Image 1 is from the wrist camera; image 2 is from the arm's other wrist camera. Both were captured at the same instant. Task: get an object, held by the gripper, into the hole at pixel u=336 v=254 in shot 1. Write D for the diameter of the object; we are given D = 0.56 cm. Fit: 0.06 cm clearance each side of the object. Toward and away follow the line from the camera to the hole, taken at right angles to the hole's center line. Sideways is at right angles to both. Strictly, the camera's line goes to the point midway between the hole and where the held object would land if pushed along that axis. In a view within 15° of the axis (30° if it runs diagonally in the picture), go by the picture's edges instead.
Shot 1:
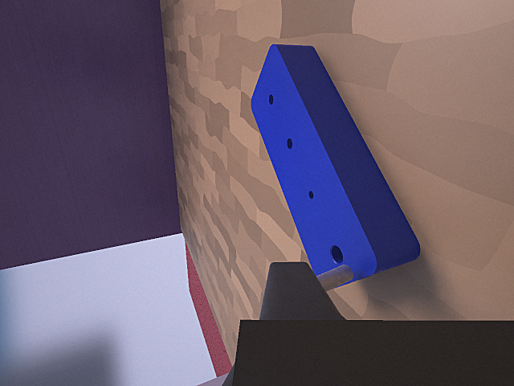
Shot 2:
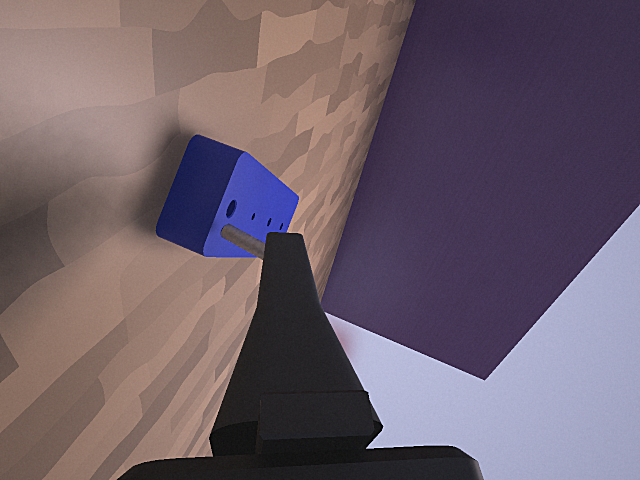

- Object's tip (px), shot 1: (348,271)
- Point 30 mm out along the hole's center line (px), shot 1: (266,275)
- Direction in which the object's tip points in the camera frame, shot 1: [0.85, -0.18, 0.49]
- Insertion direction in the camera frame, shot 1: [0.91, -0.15, 0.38]
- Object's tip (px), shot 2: (224,229)
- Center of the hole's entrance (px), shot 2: (231,208)
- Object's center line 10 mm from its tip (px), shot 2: (247,242)
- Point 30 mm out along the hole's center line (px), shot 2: (303,237)
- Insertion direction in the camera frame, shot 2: [-0.92, -0.36, 0.15]
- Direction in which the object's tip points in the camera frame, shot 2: [-0.86, -0.45, 0.23]
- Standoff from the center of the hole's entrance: 4 mm
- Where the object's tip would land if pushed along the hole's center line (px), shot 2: (215,226)
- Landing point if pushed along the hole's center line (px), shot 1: (356,269)

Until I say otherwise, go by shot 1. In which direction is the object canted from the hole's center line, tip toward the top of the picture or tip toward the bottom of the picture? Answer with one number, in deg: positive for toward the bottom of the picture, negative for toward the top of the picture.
-5

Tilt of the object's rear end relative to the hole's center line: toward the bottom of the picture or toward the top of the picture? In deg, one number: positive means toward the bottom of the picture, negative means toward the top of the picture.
5

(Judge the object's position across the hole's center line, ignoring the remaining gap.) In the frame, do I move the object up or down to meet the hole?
up

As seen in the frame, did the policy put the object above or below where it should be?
Below

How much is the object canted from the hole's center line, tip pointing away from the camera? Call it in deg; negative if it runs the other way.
6

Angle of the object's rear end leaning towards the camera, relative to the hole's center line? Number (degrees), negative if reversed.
6

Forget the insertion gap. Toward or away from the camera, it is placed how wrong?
Too much toward the camera

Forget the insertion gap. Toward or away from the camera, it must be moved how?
Away from the camera

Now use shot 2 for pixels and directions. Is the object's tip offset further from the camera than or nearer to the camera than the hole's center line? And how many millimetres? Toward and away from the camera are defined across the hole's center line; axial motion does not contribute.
7 mm nearer

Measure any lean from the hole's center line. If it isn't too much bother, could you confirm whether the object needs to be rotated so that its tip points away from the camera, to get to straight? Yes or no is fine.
No

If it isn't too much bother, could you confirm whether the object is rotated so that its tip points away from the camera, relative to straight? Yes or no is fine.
Yes

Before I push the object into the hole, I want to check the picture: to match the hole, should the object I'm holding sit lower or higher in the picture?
higher
